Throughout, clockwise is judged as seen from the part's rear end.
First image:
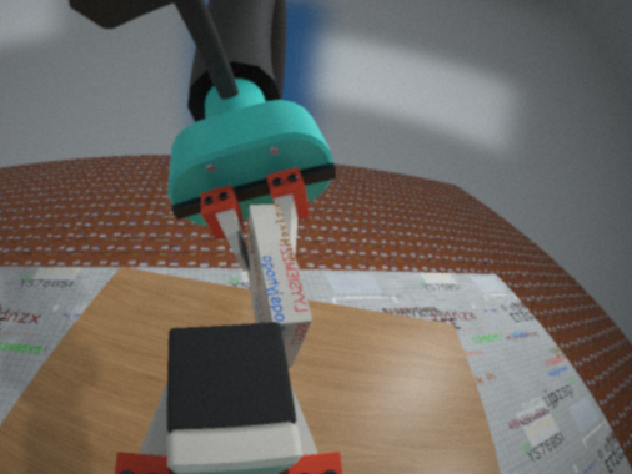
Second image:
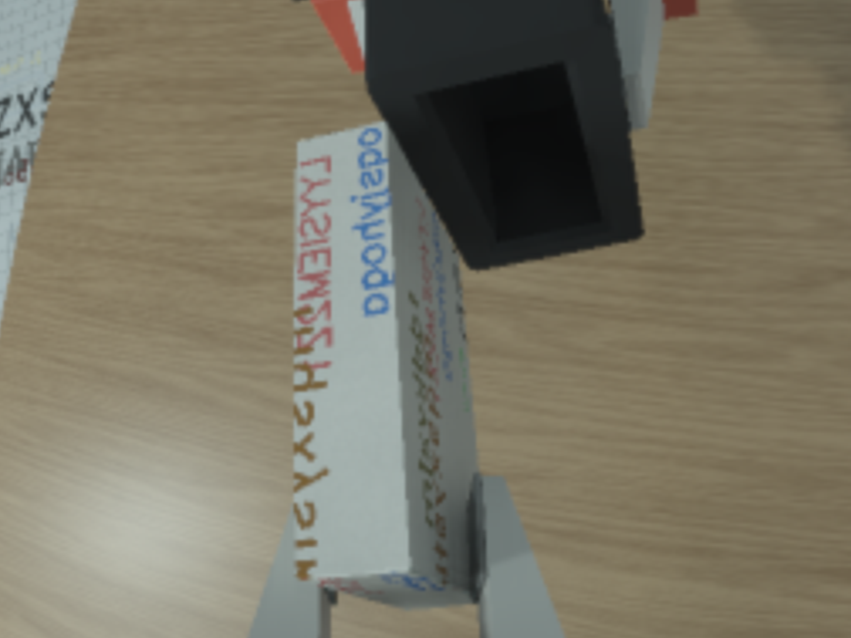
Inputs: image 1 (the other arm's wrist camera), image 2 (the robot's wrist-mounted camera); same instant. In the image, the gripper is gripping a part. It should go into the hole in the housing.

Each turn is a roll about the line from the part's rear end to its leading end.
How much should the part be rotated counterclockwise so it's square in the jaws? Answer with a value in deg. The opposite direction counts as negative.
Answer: -17
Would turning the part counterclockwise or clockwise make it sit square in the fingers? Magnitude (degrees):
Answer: 17° clockwise
